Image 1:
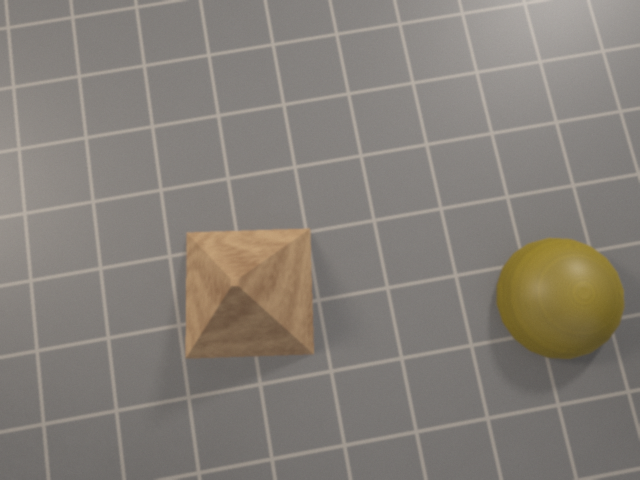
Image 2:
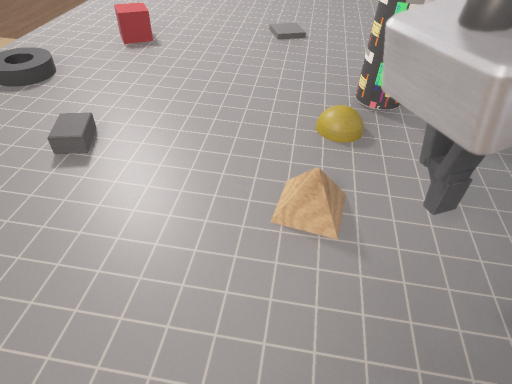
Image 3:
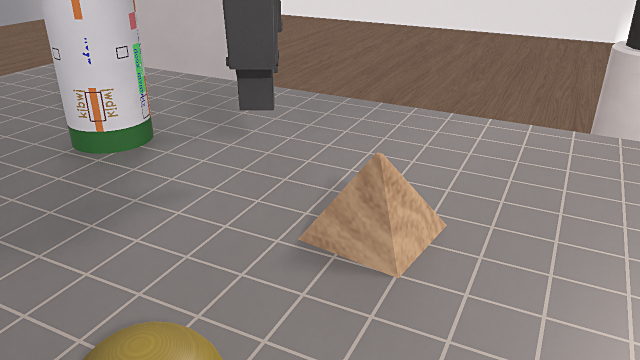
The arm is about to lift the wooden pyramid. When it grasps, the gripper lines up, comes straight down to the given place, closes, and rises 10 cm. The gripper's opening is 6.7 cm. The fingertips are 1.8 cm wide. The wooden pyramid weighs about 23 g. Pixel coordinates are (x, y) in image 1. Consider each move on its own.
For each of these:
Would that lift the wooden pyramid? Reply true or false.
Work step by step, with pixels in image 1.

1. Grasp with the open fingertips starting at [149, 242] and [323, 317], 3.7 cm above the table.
Way in: clear.
The fingers overlap it by 0.3 cm from their tips.
They meet a corner or a slope.
That's too steep for friction to hold.
Answer: false

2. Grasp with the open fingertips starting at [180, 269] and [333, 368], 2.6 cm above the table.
Way in: clear.
The fingers overlap it by 1.5 cm from their tips.
They meet a corner or a slope.
That's too steep for friction to hold.
Answer: false
